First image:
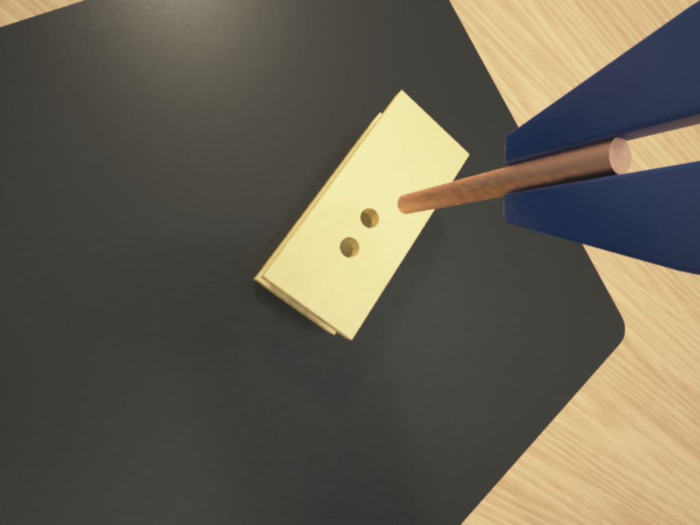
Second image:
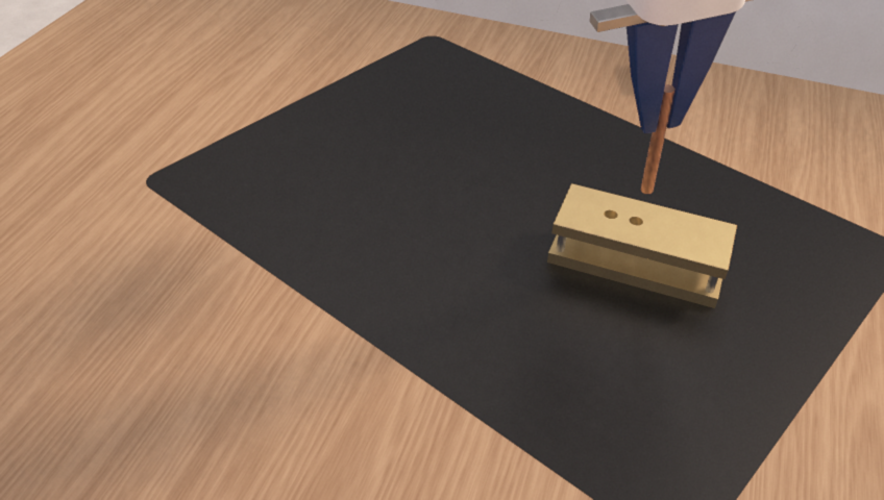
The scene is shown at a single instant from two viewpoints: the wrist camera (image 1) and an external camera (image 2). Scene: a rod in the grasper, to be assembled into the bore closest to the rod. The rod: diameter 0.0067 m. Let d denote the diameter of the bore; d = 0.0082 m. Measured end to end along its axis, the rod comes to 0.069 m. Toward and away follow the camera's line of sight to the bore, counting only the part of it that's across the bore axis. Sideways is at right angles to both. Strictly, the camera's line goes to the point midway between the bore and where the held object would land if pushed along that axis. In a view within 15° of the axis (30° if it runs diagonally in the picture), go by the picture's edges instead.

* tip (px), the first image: (405, 204)
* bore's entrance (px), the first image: (369, 218)
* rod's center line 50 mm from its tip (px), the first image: (529, 176)
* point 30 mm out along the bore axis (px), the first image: (405, 200)
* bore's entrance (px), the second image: (636, 221)
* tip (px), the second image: (646, 189)
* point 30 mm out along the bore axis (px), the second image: (646, 179)
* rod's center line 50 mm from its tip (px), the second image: (661, 119)
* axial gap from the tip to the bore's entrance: 24.6 mm
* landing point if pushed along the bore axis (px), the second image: (638, 224)
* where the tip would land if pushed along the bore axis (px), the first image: (376, 217)

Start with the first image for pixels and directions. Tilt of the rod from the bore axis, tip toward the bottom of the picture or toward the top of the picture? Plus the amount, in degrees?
up, 7 deg

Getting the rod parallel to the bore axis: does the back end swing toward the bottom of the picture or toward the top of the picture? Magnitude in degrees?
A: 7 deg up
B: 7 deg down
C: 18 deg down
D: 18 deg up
A

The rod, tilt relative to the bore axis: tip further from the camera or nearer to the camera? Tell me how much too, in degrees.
nearer, 2 deg

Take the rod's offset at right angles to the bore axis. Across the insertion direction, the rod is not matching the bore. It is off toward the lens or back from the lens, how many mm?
Back from the lens, 2.7 mm.

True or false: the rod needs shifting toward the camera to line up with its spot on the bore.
True

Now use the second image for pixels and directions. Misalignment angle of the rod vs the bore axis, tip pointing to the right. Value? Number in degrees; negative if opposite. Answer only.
1
